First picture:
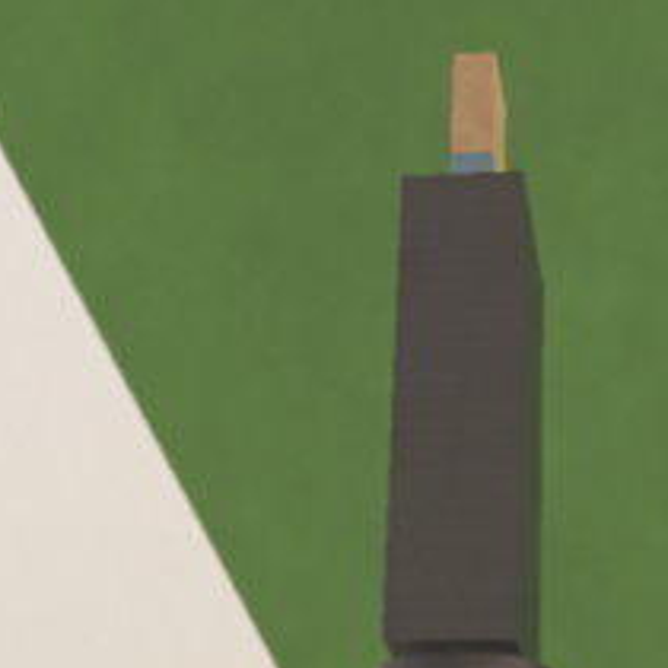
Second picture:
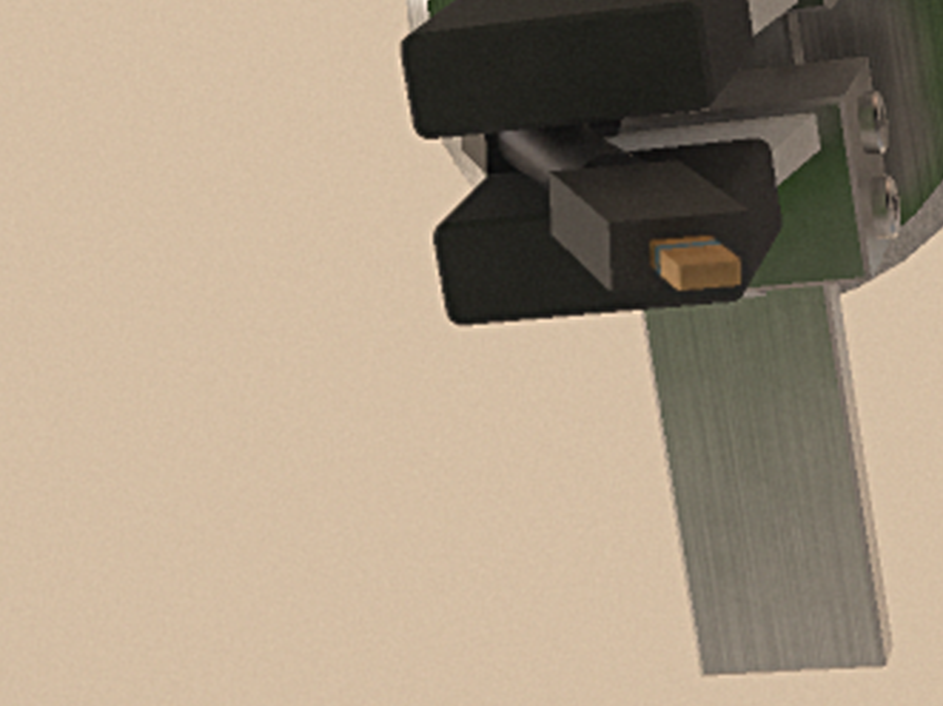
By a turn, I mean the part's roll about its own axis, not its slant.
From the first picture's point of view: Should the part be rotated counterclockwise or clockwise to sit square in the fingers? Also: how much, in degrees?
7.2° clockwise
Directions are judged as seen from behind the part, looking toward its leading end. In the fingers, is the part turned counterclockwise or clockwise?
Counterclockwise
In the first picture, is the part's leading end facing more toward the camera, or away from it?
Away
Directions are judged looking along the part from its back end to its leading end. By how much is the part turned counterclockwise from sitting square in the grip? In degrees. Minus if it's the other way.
7.2
